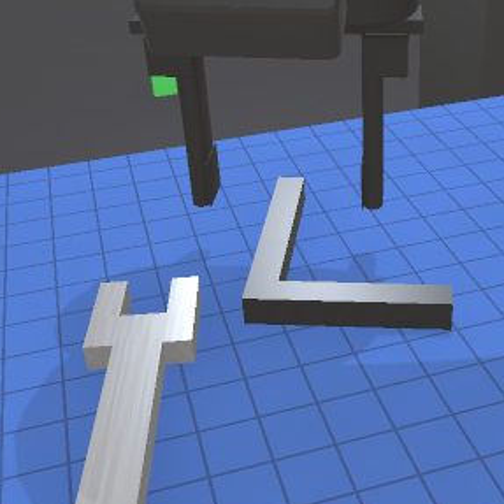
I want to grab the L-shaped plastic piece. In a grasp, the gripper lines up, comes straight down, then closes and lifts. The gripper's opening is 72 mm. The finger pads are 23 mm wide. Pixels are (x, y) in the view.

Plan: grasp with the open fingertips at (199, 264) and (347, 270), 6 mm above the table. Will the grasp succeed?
Yes
